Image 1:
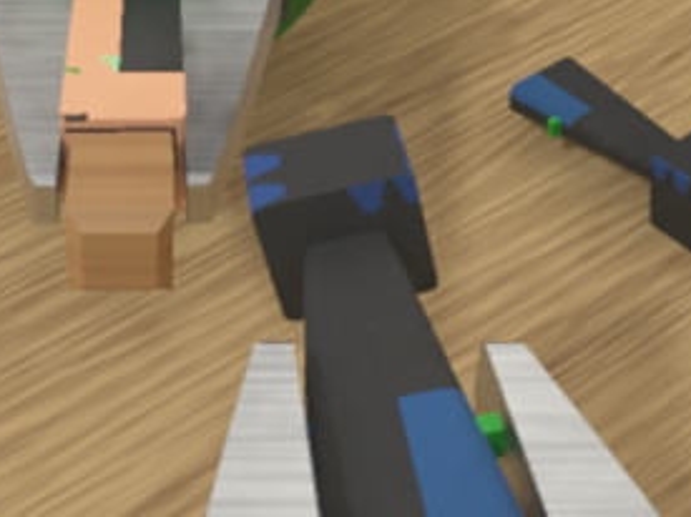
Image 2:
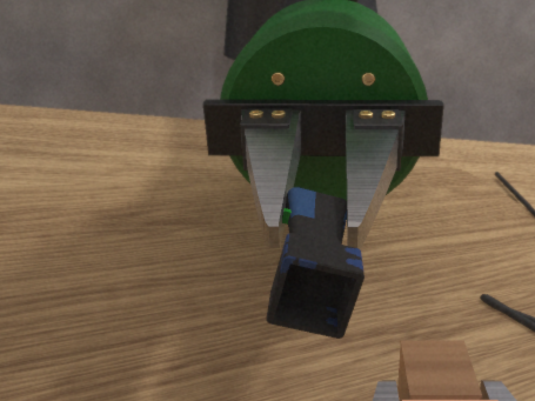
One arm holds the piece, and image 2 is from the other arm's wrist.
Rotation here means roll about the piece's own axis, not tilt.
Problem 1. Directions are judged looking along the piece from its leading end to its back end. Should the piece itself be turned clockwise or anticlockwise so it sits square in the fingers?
anticlockwise
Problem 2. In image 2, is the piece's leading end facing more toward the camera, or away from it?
toward
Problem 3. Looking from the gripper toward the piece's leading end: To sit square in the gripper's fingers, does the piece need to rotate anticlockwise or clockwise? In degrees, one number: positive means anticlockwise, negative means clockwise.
-16
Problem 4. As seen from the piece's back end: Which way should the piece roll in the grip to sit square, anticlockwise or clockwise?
clockwise
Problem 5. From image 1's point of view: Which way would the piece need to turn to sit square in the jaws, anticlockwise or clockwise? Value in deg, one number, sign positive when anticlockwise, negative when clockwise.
-16
